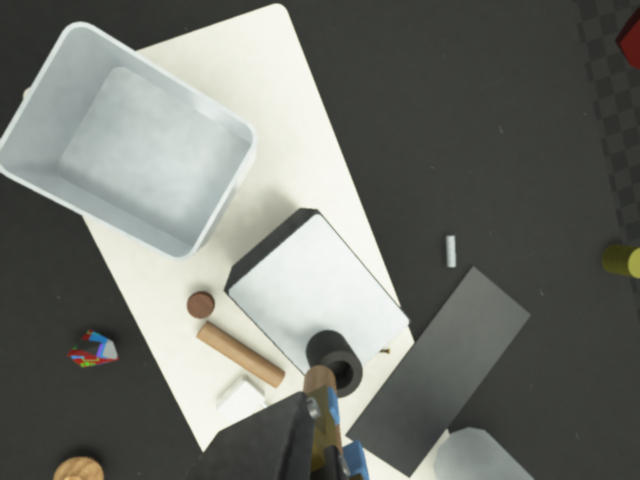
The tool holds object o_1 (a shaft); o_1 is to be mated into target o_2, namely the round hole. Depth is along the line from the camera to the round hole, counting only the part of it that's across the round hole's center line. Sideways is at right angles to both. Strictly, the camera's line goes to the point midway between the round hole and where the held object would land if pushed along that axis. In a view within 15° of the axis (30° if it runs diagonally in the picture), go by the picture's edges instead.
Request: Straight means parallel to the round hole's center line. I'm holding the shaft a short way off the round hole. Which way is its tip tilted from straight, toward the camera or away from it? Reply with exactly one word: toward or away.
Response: away
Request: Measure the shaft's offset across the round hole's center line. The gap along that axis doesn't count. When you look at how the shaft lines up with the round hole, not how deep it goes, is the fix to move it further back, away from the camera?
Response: Yes
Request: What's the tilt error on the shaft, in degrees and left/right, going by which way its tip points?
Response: 7° right
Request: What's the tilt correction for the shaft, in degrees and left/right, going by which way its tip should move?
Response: 7° left
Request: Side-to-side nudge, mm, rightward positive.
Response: 10.4 mm
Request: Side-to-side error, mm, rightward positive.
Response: -10.4 mm
